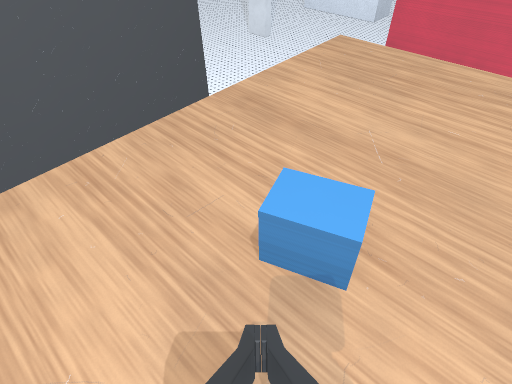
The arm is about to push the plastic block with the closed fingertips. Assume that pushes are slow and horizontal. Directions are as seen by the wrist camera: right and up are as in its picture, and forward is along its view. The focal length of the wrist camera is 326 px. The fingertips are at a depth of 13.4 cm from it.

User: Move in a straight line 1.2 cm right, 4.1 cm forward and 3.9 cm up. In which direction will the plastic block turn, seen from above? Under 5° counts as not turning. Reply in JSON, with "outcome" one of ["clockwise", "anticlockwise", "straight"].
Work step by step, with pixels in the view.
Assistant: The push goes from (260, 338) to (281, 232).
In the view, it goes mostly up.
The center of mass is at (314, 227). Projected to the push's height, it's at (313, 232).
The push's line passes left of the center of mass.
Pushing up, left of the center of mass, turns it clockwise.
Answer: {"outcome": "clockwise"}
